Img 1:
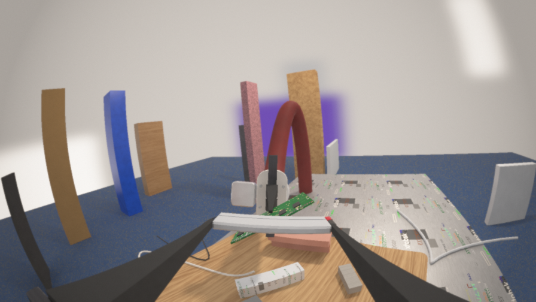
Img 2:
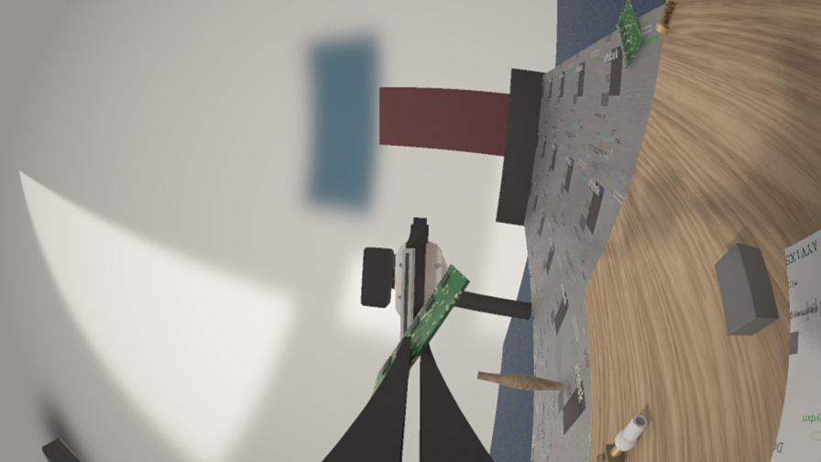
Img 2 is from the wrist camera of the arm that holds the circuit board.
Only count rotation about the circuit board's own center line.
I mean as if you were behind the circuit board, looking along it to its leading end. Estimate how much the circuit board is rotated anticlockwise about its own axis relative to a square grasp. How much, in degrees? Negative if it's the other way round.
-30

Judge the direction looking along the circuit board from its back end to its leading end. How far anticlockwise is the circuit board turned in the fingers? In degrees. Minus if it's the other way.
-30

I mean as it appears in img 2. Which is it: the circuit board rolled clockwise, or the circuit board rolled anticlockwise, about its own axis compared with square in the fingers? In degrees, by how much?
30 deg clockwise

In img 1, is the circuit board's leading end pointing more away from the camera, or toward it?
toward

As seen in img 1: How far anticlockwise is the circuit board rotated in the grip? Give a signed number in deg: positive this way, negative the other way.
+30
